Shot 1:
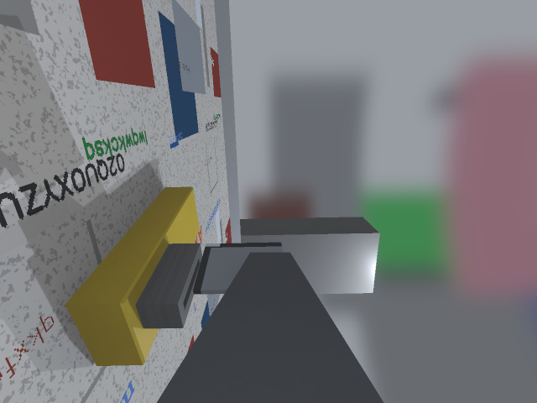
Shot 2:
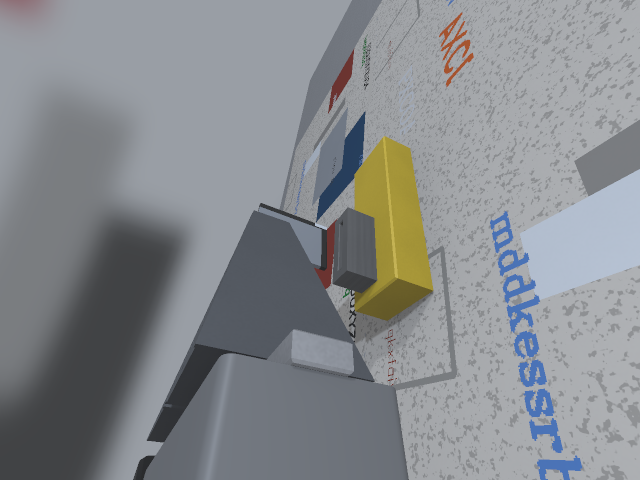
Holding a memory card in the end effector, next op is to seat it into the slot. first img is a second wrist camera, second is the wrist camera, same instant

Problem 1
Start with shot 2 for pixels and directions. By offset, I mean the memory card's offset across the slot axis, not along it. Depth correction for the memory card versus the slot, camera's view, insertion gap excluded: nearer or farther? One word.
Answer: nearer
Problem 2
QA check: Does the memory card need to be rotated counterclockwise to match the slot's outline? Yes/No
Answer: No
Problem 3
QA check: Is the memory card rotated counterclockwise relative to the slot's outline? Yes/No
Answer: Yes
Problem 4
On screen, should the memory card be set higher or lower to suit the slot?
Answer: higher
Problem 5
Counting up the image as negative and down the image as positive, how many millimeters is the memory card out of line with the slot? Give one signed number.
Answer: +3.8 mm
